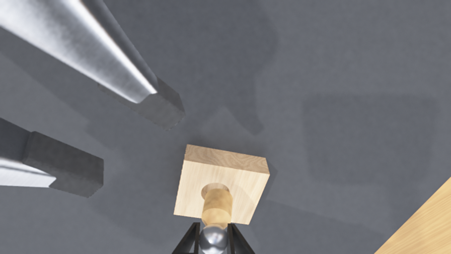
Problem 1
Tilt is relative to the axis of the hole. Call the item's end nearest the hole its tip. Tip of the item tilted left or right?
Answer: Right

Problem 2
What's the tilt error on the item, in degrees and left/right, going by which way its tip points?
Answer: 6° right

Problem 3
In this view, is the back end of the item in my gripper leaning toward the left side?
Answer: Yes

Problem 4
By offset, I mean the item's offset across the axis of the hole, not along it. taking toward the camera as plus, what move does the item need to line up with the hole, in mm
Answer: -8.5 mm

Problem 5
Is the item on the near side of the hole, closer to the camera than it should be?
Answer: Yes

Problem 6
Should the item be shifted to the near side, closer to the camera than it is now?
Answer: No

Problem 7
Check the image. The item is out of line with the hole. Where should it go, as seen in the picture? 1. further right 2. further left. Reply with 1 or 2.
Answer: 2

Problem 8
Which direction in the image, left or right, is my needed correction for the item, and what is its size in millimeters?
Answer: Left, 1.9 mm

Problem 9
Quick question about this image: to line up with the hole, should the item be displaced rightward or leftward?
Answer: It should be displaced leftward.
